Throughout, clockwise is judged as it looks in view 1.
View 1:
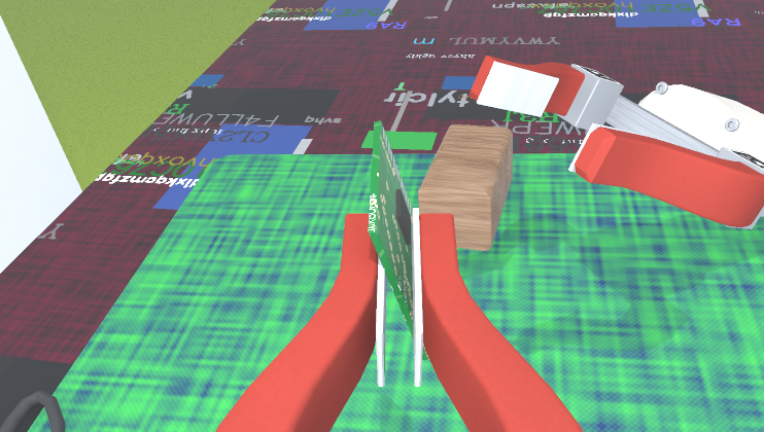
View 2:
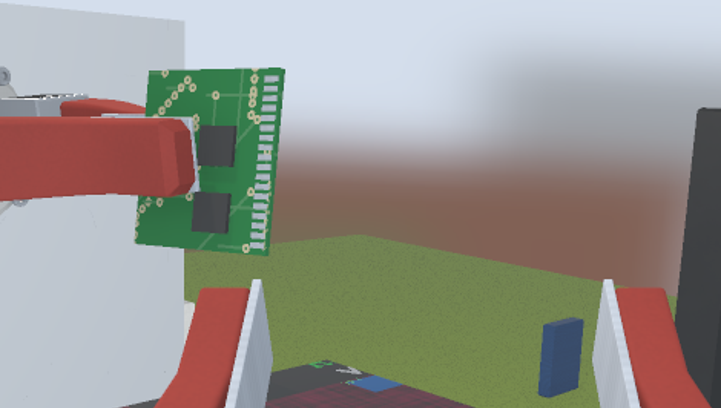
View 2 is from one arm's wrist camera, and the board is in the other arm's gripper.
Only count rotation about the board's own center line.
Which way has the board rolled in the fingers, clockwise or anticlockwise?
anticlockwise
